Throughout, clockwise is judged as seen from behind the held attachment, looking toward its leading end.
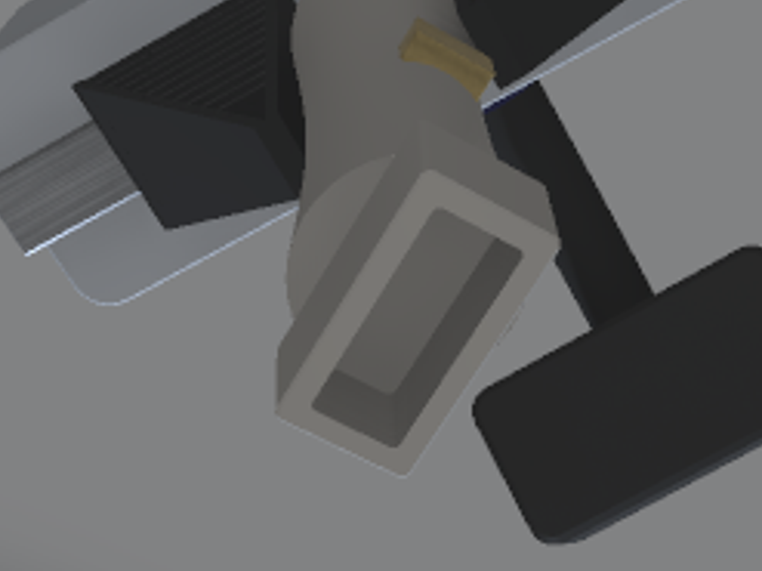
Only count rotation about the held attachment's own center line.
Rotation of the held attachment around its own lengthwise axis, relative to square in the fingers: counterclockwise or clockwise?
Clockwise
